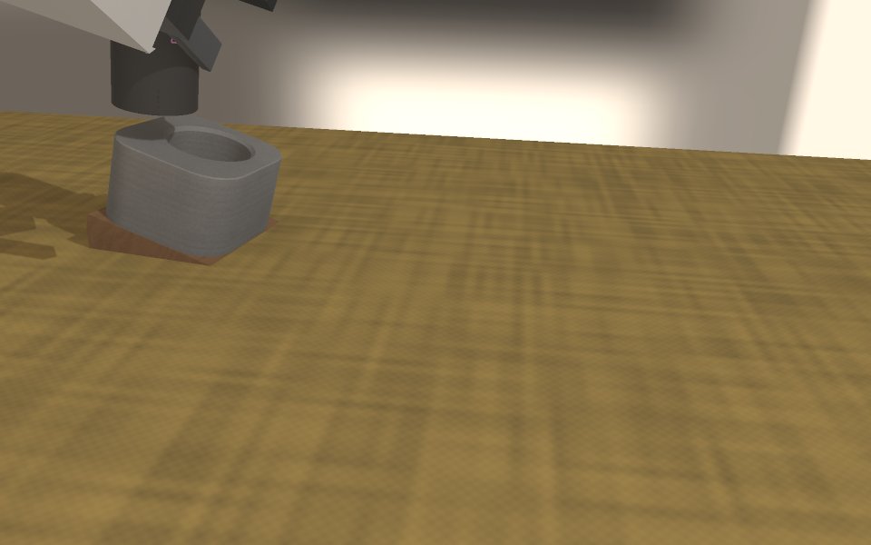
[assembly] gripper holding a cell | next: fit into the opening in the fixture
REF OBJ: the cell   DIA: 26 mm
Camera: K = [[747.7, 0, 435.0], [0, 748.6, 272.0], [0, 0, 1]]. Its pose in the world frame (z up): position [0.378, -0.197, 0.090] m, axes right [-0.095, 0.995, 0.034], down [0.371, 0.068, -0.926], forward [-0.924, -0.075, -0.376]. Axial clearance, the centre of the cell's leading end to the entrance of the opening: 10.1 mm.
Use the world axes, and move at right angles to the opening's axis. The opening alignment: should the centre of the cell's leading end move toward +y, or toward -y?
+y

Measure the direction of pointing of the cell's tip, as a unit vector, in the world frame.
[-0.02, -0.12, -0.99]

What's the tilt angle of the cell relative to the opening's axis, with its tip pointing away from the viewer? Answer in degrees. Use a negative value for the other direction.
-4

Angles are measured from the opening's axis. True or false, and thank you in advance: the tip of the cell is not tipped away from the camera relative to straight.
True

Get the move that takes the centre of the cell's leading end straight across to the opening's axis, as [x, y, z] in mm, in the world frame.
[-9.8, 15.7, -3.7]

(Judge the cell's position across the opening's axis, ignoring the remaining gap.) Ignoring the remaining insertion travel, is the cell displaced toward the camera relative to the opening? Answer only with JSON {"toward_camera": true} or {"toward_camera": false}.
{"toward_camera": true}

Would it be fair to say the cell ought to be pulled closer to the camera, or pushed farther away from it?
pushed

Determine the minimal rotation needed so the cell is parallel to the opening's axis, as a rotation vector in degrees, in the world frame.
[-8, 2, 0]

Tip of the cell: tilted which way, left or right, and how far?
7° to the right

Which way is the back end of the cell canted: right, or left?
It's canted left.

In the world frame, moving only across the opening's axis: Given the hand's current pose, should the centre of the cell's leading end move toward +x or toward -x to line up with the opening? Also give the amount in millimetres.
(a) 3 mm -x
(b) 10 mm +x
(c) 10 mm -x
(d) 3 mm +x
c

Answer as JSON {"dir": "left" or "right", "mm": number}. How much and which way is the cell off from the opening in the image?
{"dir": "left", "mm": 19}
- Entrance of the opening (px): (210, 143)
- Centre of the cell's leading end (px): (155, 106)
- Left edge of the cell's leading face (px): (111, 102)
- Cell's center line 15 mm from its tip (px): (155, 58)
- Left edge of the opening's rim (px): (167, 134)
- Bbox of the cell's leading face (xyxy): [111, 96, 197, 116]
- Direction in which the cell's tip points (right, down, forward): [-0.15, 0.91, 0.40]
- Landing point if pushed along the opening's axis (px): (151, 135)
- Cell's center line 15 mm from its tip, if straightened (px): (161, 60)
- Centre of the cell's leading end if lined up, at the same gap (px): (215, 114)
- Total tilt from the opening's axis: 8 degrees
